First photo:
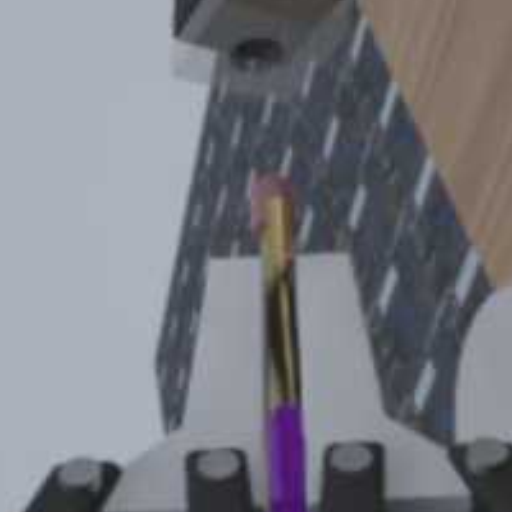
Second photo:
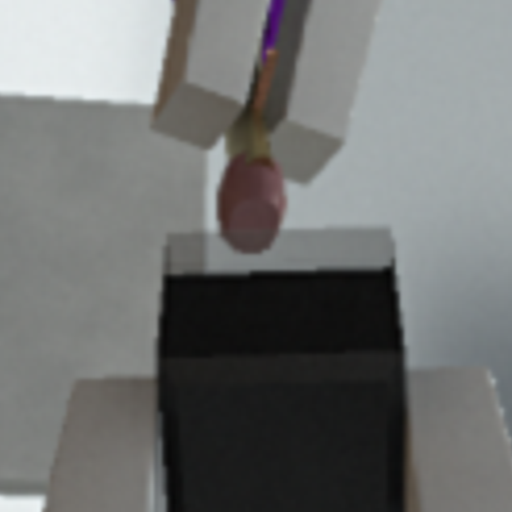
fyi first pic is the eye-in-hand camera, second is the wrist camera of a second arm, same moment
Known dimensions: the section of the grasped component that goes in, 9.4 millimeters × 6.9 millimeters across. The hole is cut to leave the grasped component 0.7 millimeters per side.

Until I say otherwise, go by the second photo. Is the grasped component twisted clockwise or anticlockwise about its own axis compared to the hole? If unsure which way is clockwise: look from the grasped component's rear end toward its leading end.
anticlockwise
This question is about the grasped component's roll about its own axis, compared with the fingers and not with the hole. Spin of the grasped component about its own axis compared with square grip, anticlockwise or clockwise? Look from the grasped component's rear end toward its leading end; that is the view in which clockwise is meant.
clockwise
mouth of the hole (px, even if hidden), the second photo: (282, 336)
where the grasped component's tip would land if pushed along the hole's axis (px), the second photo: (252, 338)
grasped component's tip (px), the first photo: (272, 186)
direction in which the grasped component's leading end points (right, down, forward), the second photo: [0.07, 0.55, -0.83]
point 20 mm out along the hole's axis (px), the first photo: (255, 165)
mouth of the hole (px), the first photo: (256, 55)
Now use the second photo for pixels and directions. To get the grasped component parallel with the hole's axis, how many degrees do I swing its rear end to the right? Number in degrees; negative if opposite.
3
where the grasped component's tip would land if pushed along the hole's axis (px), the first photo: (273, 60)
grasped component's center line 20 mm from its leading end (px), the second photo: (245, 134)
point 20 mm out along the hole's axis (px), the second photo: (280, 237)
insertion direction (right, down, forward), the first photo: [-0.01, -0.90, 0.44]
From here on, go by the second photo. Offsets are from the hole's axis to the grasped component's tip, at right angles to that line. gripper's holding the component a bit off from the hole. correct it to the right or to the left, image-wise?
to the right
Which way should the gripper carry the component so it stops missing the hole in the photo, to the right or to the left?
It should carry it to the right.
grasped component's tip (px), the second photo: (253, 226)
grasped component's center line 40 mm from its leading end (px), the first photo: (290, 437)
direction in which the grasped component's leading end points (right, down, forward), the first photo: [-0.09, -0.88, 0.47]
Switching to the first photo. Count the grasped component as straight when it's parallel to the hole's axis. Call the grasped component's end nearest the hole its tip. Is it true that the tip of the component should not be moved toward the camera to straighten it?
No
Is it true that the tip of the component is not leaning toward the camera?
Yes
